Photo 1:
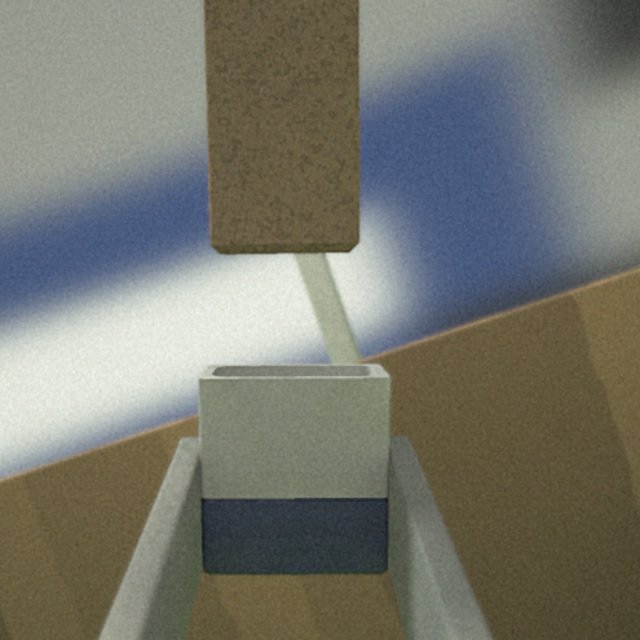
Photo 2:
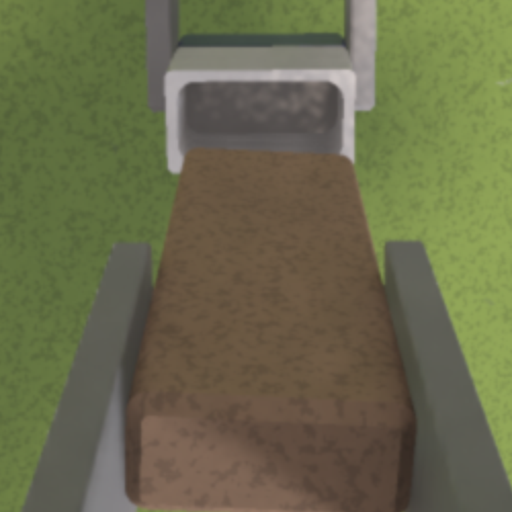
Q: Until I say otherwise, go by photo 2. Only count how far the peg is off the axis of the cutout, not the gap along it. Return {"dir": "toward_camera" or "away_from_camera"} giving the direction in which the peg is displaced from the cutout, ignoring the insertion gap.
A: {"dir": "away_from_camera"}
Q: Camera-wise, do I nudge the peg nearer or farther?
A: nearer
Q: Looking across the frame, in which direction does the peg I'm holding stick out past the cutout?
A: To the right.
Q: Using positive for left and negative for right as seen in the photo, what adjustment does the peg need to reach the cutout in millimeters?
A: +1 mm
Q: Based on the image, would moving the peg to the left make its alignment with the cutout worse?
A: No
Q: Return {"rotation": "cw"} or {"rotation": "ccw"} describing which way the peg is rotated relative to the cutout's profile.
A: {"rotation": "cw"}
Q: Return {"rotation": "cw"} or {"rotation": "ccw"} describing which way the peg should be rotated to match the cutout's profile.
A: {"rotation": "ccw"}
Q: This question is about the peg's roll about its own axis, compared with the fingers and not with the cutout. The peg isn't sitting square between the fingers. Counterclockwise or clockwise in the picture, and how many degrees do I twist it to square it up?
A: Counterclockwise, 3°
